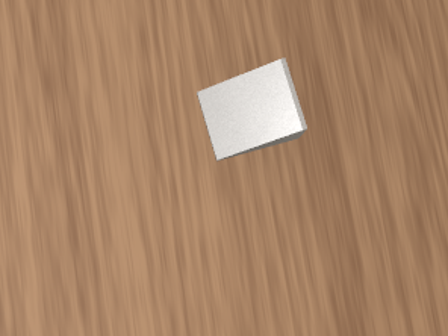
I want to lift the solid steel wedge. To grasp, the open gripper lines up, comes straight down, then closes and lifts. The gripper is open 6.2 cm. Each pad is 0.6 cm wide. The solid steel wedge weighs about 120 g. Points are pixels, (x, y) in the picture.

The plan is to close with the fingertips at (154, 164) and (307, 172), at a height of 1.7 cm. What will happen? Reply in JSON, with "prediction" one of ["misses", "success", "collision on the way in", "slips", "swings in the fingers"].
{"prediction": "misses"}
